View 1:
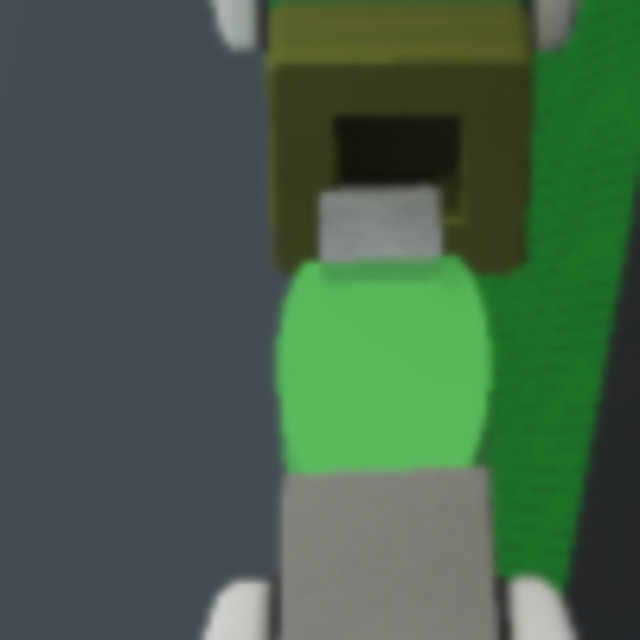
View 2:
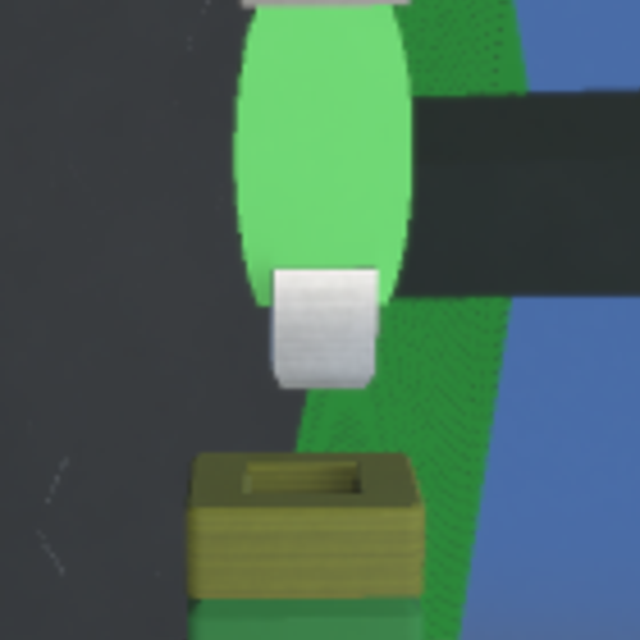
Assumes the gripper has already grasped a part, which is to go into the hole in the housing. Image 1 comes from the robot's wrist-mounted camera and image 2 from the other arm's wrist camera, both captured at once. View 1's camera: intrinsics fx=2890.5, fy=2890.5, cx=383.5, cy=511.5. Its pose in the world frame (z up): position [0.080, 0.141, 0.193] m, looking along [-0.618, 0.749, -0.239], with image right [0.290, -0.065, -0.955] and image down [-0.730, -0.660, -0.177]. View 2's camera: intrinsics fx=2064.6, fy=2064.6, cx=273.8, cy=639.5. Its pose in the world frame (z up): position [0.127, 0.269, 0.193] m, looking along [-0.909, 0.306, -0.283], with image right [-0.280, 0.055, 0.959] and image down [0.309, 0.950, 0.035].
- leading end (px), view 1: (381, 227)
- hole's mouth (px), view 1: (400, 170)
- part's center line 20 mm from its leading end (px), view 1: (385, 413)
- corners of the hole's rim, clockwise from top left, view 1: (336, 117), (464, 116), (461, 222), (337, 222)
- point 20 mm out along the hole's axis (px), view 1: (405, 345)
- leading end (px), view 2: (321, 379)
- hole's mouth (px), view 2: (302, 478)
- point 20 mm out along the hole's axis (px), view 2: (303, 222)
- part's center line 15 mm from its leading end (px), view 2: (321, 183)
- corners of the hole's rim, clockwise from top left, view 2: (248, 465), (355, 464), (360, 492), (247, 492)
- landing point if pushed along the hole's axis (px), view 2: (320, 480)
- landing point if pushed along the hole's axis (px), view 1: (380, 160)

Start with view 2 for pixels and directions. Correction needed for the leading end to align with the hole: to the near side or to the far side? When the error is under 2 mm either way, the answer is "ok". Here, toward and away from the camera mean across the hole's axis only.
ok

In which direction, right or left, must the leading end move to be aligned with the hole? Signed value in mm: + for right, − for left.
-1.4
